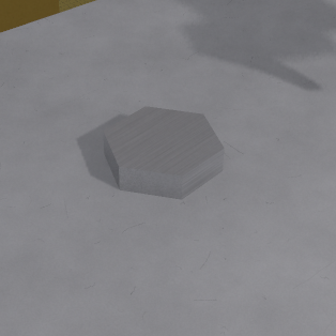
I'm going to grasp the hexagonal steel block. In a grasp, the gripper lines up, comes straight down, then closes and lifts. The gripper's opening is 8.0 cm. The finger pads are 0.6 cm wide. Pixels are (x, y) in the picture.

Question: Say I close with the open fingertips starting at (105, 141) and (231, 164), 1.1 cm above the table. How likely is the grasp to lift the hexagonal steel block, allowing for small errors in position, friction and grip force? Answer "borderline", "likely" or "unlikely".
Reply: borderline
